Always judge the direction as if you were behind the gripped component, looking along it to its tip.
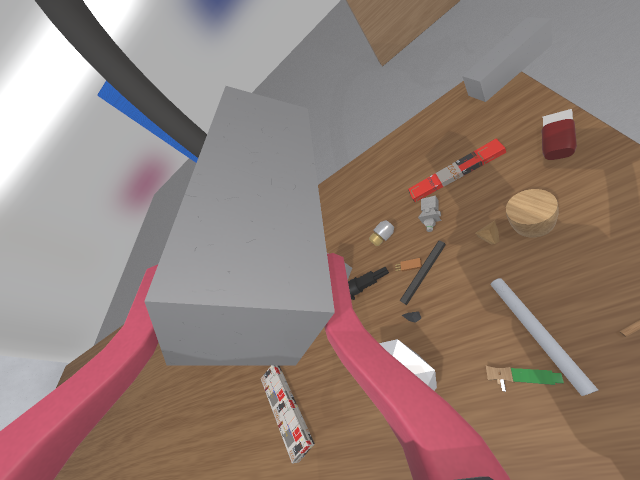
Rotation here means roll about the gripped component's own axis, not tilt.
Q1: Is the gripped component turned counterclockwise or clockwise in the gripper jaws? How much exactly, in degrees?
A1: Clockwise, 17°
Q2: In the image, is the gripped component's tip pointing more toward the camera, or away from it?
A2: Away
